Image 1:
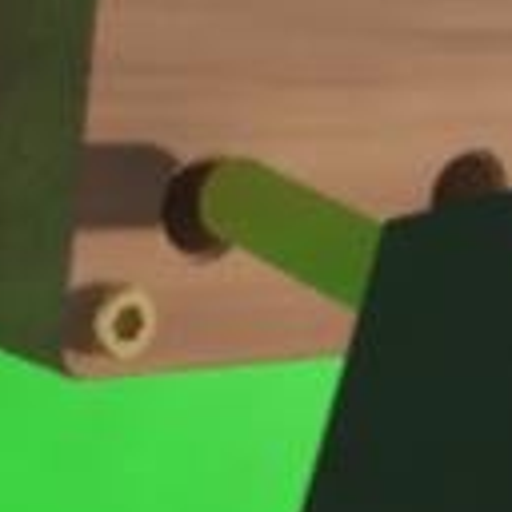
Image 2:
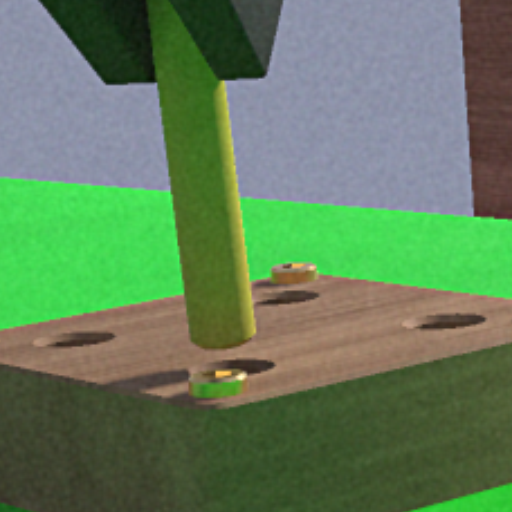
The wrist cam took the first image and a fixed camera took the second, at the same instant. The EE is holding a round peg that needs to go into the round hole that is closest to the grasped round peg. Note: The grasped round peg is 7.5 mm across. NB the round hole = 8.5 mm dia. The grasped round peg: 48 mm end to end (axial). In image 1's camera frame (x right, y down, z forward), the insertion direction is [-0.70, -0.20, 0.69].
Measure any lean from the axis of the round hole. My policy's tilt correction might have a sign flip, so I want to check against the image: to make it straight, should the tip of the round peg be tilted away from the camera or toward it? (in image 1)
The tip should be tilted toward the camera.

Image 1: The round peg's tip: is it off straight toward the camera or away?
Away, by 6°.

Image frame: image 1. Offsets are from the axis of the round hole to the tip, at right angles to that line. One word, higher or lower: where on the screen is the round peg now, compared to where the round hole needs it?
higher

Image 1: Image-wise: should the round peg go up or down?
Down

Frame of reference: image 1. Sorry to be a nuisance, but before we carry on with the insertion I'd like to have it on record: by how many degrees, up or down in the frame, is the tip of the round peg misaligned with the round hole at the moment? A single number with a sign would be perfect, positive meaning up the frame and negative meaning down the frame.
+6°

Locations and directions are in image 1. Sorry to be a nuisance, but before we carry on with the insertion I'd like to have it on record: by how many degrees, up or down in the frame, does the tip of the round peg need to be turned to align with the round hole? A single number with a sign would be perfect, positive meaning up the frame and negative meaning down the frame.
-6°

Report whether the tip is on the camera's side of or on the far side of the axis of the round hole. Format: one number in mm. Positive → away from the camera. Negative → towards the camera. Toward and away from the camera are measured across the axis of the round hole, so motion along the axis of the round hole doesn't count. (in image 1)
0.1
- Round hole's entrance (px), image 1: (205, 209)
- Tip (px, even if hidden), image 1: (232, 195)
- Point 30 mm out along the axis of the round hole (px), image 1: (442, 285)
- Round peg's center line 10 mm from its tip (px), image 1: (295, 228)
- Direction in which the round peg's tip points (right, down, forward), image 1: [-0.60, -0.27, 0.75]
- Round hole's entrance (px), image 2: (231, 368)
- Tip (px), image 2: (223, 341)
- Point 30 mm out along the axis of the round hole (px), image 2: (212, 103)
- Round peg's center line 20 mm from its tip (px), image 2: (202, 171)
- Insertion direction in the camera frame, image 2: [0.07, 1.00, 0.05]
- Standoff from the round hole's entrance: 2.8 mm
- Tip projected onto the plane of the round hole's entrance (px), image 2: (225, 365)
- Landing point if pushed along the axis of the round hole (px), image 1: (212, 189)
